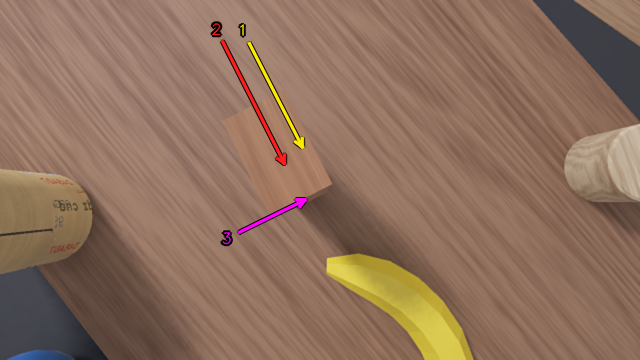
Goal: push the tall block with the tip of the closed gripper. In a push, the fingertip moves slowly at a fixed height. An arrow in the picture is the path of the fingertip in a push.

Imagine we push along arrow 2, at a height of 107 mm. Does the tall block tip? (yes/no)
yes
